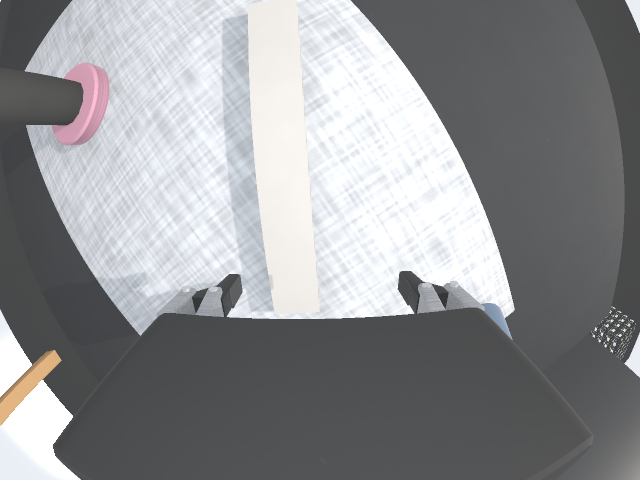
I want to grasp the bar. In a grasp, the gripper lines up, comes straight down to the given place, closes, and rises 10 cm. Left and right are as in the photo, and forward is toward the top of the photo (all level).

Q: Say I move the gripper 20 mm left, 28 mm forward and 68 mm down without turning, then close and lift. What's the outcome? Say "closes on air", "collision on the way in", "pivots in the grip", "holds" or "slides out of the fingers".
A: holds
